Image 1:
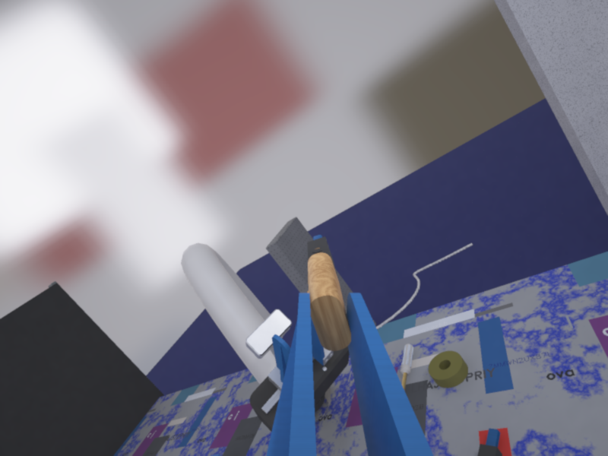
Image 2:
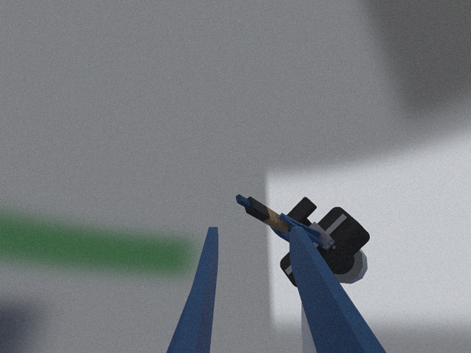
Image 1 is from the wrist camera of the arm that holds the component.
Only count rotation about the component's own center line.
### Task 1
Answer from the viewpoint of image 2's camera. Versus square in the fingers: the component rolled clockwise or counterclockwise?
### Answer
clockwise

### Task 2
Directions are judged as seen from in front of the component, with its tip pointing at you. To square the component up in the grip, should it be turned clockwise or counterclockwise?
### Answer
counterclockwise

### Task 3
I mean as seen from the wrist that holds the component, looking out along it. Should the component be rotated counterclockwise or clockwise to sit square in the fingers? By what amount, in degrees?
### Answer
clockwise, 18°

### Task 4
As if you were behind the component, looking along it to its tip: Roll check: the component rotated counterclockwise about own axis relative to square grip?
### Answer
yes
